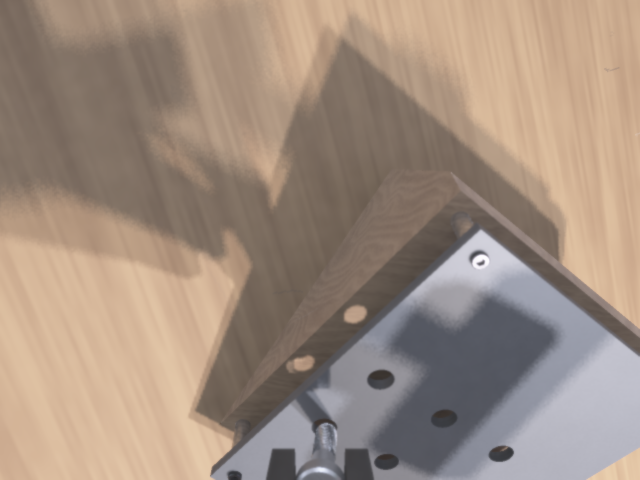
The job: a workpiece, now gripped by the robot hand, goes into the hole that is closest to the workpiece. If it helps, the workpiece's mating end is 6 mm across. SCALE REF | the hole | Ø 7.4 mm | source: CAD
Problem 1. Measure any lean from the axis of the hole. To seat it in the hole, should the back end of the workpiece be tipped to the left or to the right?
right
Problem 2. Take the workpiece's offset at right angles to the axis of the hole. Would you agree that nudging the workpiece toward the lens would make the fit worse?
Yes
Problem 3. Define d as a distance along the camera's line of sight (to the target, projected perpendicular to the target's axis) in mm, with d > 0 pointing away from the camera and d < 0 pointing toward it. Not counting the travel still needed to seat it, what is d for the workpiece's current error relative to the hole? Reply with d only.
-1.7
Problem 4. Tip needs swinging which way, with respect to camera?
Toward the camera.
